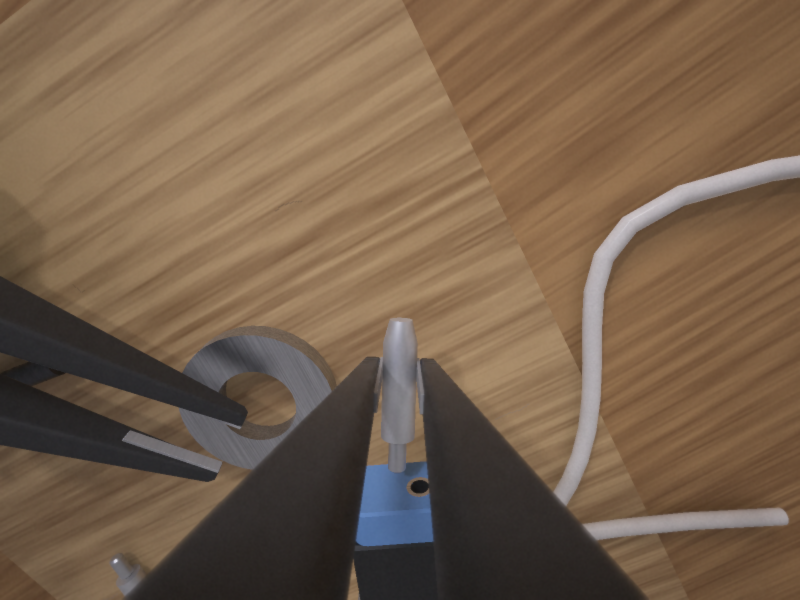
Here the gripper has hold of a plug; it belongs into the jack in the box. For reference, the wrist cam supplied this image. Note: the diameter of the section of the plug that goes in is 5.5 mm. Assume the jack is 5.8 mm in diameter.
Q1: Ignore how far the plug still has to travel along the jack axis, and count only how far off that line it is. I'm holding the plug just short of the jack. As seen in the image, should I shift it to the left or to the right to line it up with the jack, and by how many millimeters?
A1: To the right, 6.5 mm
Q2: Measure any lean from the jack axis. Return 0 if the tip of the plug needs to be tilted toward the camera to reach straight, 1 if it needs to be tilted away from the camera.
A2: 1
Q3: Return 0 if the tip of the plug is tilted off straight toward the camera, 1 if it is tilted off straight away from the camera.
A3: 0
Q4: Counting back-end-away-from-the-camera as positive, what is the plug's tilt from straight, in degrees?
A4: 11 degrees
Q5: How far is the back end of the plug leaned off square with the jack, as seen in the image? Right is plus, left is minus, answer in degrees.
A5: 8°
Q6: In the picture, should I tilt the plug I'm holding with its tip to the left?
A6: No
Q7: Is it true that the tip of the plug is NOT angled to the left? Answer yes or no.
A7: no
